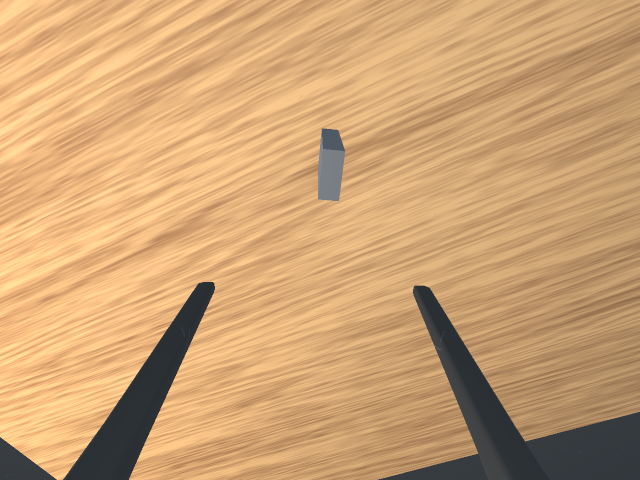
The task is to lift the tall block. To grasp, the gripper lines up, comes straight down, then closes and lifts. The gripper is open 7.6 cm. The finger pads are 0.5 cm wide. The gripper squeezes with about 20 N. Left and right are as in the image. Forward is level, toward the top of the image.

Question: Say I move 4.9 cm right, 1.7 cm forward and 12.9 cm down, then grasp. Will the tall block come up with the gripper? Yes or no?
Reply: No
